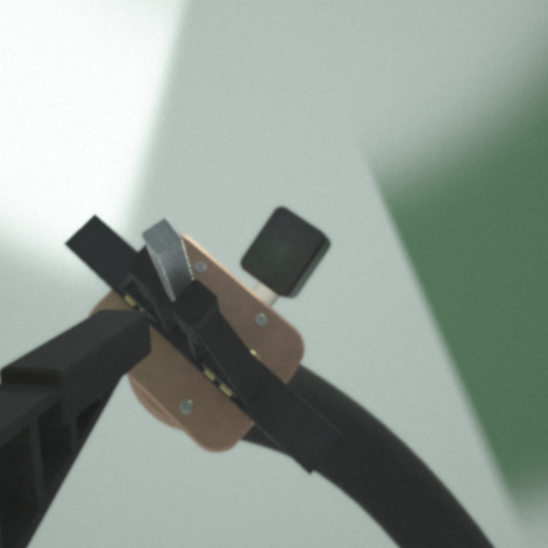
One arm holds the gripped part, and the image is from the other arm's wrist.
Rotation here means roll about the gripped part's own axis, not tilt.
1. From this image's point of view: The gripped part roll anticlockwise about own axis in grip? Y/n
No
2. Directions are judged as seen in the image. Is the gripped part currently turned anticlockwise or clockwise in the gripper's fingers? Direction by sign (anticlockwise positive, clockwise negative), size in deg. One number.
-12.8
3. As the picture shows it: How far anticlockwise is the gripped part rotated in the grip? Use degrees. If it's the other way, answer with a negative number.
-12.8
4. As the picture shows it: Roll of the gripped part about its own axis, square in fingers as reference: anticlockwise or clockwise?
Clockwise
